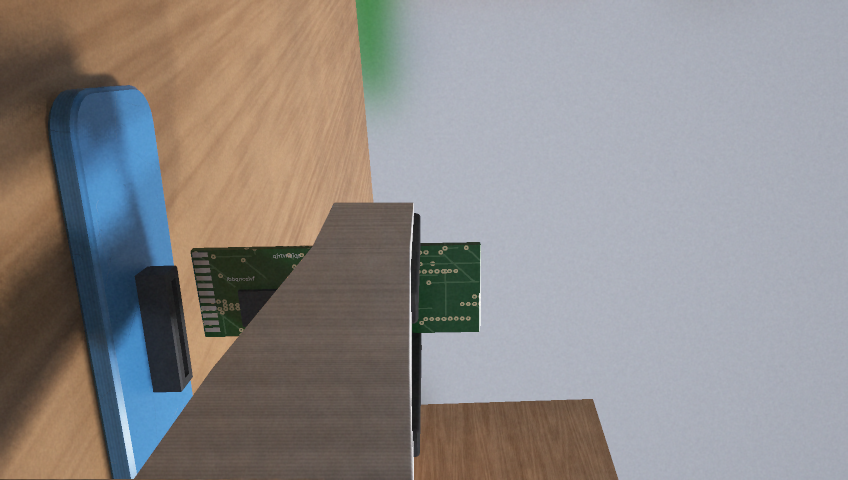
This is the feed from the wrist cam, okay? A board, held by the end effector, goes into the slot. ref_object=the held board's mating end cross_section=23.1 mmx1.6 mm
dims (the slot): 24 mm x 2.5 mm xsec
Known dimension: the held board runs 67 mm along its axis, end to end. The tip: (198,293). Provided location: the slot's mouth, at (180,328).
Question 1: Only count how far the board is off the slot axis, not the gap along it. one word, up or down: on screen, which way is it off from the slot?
up
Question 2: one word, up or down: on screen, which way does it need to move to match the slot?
down
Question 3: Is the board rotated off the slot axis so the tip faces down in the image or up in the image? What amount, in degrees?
up, 0.9 degrees
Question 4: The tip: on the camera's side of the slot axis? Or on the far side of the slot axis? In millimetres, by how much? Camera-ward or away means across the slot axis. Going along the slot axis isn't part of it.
far side, 4.1 mm
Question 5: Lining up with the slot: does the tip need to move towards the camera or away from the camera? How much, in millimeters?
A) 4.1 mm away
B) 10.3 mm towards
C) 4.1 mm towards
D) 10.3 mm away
C
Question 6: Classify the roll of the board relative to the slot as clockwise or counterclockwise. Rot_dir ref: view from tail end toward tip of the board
counterclockwise
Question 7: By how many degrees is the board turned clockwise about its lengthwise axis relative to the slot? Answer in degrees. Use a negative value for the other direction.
-7.7
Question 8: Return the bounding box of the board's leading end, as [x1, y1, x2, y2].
[189, 248, 206, 337]
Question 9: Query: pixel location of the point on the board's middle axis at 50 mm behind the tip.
(407,289)
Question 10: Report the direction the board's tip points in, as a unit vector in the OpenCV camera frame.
[-1.00, 0.02, 0.01]
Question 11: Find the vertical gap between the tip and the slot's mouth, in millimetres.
2.8 mm
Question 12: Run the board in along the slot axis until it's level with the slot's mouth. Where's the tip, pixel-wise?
(187,294)
